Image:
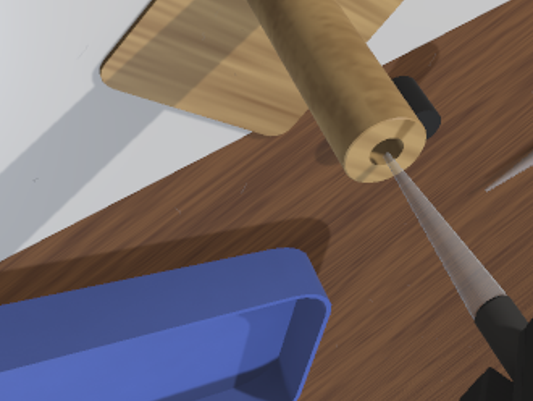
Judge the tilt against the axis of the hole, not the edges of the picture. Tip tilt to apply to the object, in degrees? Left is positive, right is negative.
-2°
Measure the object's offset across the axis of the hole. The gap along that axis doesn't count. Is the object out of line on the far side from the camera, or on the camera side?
On the far side from the camera, 1 mm.
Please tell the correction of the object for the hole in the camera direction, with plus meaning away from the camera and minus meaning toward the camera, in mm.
-1 mm
